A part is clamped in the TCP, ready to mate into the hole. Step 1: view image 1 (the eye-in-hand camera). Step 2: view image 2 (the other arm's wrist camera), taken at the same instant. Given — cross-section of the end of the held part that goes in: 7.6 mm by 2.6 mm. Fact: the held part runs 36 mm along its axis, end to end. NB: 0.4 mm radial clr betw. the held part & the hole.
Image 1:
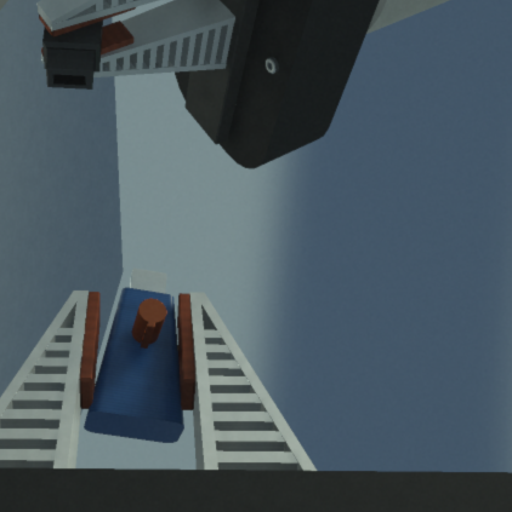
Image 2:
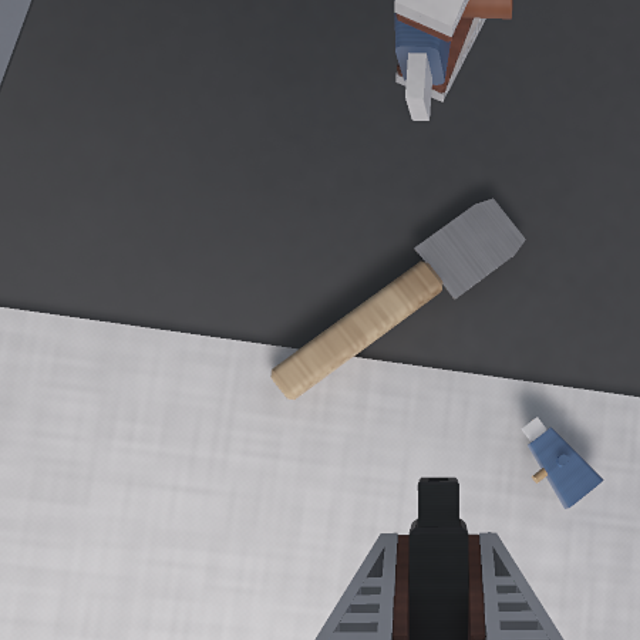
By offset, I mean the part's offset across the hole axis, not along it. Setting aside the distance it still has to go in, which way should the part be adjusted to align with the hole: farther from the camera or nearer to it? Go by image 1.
Nearer
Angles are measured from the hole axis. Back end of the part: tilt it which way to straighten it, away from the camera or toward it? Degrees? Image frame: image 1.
Away from the camera, 4°
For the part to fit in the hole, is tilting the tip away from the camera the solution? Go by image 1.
No
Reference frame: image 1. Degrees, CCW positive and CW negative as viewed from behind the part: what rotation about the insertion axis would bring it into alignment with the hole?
6°
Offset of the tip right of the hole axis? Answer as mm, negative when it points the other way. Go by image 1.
21.4
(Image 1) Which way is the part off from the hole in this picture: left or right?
right
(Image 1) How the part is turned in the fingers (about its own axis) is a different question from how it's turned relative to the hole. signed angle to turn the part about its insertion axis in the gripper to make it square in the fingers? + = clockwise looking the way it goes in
-9°
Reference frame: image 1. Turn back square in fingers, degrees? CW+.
-9°
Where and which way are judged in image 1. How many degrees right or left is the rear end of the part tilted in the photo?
5° left.
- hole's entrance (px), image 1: [69, 79]
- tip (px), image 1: [149, 273]
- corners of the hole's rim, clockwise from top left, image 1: [52, 74], [85, 76], [85, 85], [53, 83]
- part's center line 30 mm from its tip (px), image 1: [136, 399]
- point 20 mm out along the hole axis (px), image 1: [63, 138]
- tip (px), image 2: [417, 110]
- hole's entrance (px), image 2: [438, 479]
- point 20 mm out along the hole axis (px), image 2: [438, 363]
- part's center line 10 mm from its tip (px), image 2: [422, 43]
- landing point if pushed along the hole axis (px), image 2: [419, 489]
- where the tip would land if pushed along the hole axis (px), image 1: [150, 92]
